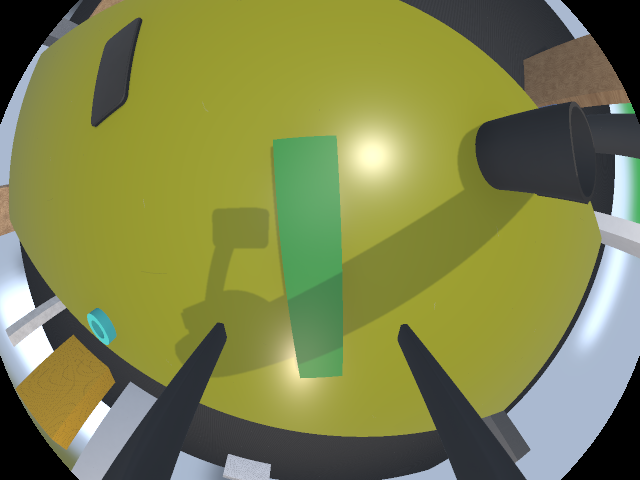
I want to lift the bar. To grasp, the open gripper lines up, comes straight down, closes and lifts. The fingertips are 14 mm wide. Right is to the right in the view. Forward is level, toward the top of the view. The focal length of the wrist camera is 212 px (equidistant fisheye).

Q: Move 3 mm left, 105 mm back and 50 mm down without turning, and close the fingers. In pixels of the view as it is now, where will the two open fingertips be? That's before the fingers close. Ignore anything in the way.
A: (262, 377) and (361, 377)

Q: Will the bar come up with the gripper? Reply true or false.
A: false
